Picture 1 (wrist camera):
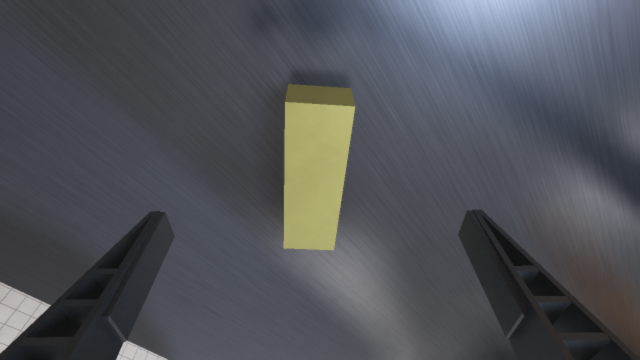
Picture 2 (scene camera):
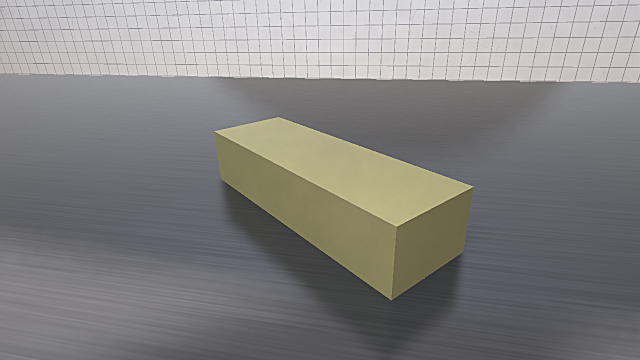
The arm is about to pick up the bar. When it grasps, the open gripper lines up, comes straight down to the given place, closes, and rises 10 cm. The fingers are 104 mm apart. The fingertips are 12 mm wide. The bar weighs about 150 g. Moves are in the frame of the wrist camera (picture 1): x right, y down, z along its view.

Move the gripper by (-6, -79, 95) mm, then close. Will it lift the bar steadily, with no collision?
No

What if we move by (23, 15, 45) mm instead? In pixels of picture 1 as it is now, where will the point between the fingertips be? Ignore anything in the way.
(365, 240)

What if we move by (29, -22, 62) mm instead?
(370, 168)
